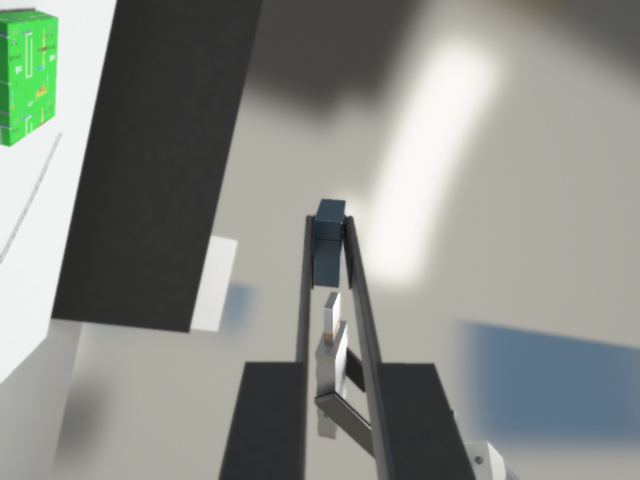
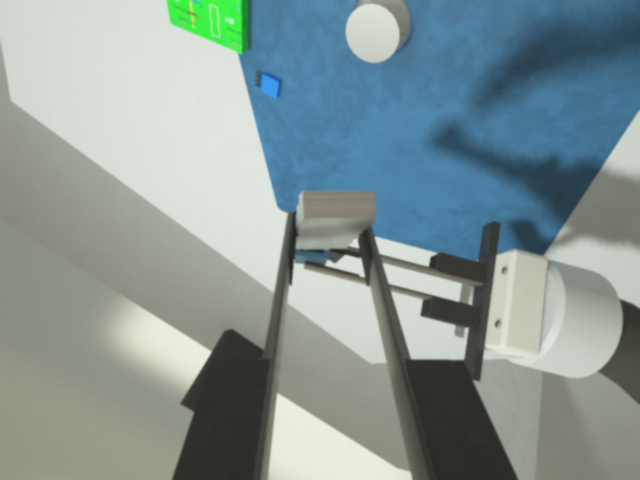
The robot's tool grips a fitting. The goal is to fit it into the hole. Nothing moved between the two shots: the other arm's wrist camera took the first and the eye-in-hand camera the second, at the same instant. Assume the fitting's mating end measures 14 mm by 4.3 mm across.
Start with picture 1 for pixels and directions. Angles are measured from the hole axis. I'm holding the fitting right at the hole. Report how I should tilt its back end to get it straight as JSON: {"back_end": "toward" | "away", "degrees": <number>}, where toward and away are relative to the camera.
{"back_end": "away", "degrees": 3}
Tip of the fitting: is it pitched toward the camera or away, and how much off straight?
Away, 3°
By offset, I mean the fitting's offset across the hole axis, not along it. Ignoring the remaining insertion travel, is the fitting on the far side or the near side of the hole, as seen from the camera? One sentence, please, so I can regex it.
It is on the near side.
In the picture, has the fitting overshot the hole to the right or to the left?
It has overshot to the right.
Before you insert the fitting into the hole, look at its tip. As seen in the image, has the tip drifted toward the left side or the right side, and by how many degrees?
The left side, 2 degrees
